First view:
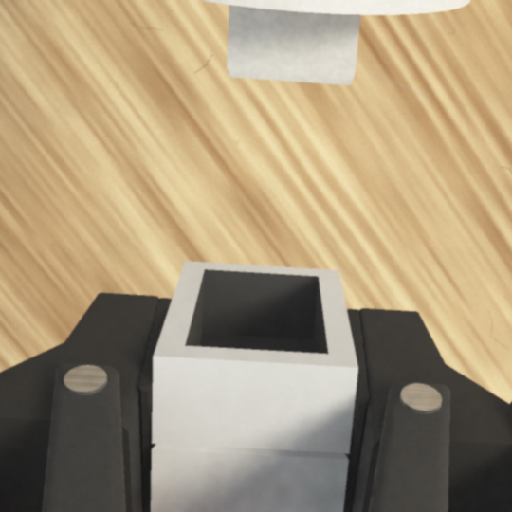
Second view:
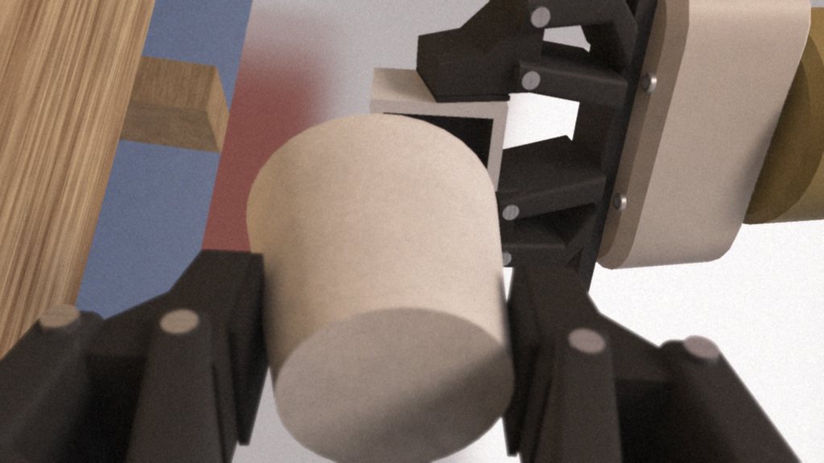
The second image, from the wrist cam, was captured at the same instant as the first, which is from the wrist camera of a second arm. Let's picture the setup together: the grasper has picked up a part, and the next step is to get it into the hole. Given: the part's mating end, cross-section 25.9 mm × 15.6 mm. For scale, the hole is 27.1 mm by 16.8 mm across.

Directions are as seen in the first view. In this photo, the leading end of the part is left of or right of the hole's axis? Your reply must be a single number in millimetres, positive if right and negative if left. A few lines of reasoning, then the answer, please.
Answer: Tip at (289,60), hole at (259,306)
Gap along the axis ≈ 30.6 mm
Pushed straight in, it lands at (275,270)
Its miss has a component of 13.7 px right
Scale that way ≈ 7.13 px/mm
Offset = 13.7 / 7.13 = 1.9 mm
=> 1.9

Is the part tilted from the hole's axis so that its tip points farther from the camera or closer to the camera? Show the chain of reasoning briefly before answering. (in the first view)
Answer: If it were straight, the part would be seen about 85° from end-on
It's seen about 78° from end-on
Its tail end leans 85 - 78 = 7° closer to the camera, so its tip points farther from the camera
=> Farther

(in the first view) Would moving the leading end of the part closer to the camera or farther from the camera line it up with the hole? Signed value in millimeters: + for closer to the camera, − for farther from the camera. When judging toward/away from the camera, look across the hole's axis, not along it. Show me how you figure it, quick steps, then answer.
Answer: The first view: tip at (289,60), hole at (259,306)
The second view: tip at (370,195), hole at (435,146)
Let g be the gap along the axis, d the offset away from the first view's camera, and s the offset to the right in the first view
s ≈ 1.9 mm
In the first view it looks 33.9 mm out along the axis: 0.93 g + 0.37 d = 33.9
In the second view it looks -14.4 mm across the axis (right is positive): -0.99 d + 0.14 s = -14.4
Solving: g = 30.6 mm, d = 14.8 mm
=> 14.8
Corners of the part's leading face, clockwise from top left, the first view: (239,39), (338,46), (349,85), (230,76)
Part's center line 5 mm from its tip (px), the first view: (292,22)
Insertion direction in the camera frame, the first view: [-0.07, 0.94, 0.33]
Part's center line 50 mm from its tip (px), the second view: (391,354)
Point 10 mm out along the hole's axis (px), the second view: (436,164)
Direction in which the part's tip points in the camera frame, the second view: [-0.11, -0.53, 0.84]
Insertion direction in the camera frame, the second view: [0.00, -0.52, 0.85]
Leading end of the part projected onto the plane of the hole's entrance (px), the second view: (376,136)

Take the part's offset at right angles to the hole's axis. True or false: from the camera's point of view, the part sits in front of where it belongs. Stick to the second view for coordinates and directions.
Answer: True
